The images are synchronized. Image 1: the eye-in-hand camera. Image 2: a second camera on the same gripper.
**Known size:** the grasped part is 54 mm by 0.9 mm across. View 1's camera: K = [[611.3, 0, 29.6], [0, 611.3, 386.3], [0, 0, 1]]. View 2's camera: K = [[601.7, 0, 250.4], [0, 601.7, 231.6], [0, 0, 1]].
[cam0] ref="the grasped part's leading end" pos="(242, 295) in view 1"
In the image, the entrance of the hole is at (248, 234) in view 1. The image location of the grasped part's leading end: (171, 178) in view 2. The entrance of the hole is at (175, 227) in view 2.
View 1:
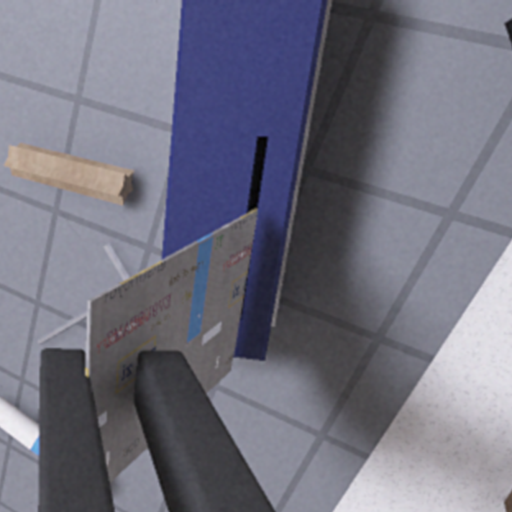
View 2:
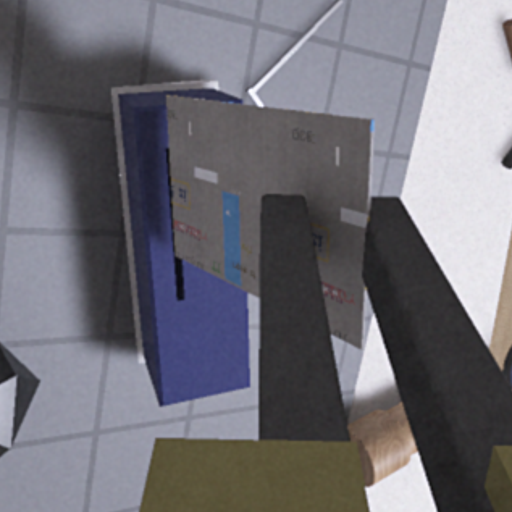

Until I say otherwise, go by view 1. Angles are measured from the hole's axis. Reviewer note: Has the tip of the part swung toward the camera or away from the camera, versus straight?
The tip has swung 3.4° toward the camera.
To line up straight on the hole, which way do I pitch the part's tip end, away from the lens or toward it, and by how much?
Away from the lens, 3.4°
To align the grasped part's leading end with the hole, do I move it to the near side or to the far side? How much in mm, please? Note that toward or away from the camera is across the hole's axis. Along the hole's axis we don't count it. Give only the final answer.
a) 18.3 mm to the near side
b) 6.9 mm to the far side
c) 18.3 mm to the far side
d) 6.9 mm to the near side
a
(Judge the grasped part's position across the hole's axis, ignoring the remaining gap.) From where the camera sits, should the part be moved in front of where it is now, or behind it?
in front
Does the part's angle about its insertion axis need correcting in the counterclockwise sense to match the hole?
Yes.
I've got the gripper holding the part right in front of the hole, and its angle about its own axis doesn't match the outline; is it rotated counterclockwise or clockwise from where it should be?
It's rotated 1.5° clockwise from where it should be.
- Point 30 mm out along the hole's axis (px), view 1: (241, 262)
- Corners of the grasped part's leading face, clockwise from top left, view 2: (166, 100), (168, 99), (177, 251), (174, 251)
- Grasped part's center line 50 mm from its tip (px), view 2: (266, 209)
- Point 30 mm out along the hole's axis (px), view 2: (196, 258)
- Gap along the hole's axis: 3.0 mm
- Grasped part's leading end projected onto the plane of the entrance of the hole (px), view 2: (169, 176)
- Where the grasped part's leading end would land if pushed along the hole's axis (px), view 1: (243, 292)
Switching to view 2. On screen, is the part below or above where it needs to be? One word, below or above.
above
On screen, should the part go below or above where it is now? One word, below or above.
below
